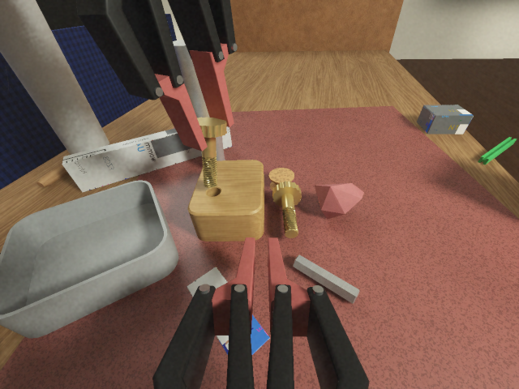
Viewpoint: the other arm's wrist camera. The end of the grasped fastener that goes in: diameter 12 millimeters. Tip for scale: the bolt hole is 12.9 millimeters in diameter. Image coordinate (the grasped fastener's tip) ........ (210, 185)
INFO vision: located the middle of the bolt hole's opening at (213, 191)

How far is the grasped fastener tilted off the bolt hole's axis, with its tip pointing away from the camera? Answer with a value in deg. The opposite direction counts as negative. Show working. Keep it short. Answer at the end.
Tip at (210, 185)
50 mm back along its center line: (207, 127)
If it were straight, that would be at (197, 131)
The difference has a component of 4.2 px away from the camera
At about 0.57 px/mm, that's 4.2 / 0.57 = 7.4 mm
Its top leans asin(7.4 / 50) = 9° that way, so its tip points towards the camera
Answer: -9
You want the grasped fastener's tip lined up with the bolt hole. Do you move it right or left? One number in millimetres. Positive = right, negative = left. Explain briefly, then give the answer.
Tip at (210, 185), bolt hole at (213, 191)
Gap along the axis ≈ 8.3 mm
Pushed straight in, it lands at (212, 192)
Its miss has a component of 1.3 px left
Scale that way ≈ 1.13 px/mm
Offset = 1.3 / 1.13 = 1.2 mm
Answer: 1.2
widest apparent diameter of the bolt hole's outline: 14 px
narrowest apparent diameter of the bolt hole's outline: 9 px
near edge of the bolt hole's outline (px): (214, 195)
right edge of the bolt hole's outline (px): (220, 189)
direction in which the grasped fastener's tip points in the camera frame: [-0.06, 0.86, 0.50]
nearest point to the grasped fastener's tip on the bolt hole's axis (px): (211, 184)
